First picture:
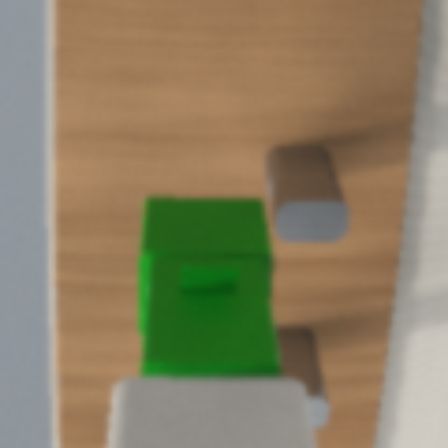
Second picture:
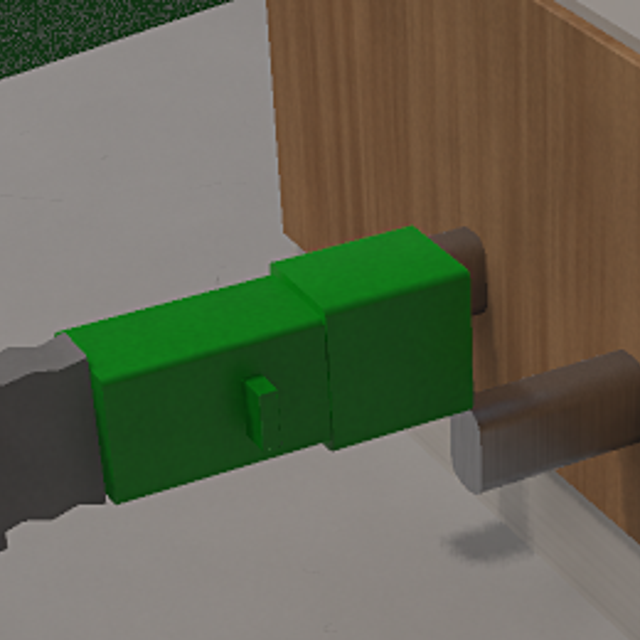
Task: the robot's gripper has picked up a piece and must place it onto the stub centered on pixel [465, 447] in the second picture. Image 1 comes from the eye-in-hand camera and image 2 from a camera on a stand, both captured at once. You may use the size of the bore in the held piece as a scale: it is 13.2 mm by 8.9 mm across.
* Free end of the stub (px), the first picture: (312, 222)
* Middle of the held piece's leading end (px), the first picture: (203, 236)
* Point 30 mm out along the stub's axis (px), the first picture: (338, 316)
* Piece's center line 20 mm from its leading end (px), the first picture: (205, 298)
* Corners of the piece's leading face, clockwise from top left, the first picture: (144, 195), (264, 197), (259, 275), (142, 273)
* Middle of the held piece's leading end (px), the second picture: (443, 317)
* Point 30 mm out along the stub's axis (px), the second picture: (251, 513)
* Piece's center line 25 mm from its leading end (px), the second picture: (259, 369)
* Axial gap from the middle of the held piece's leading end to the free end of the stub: 2 mm
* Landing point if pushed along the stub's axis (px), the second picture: (454, 314)
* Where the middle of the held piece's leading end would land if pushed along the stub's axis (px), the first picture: (202, 232)
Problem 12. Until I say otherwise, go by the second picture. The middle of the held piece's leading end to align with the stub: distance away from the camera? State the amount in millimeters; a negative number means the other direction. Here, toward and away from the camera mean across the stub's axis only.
8
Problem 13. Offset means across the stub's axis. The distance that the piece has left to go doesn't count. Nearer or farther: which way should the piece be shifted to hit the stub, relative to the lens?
Farther
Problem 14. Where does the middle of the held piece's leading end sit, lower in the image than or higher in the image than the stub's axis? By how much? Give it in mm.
16 mm higher
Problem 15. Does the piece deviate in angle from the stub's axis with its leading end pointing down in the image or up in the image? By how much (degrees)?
0 degrees
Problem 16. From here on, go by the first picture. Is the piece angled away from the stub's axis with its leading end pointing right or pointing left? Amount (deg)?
0 degrees
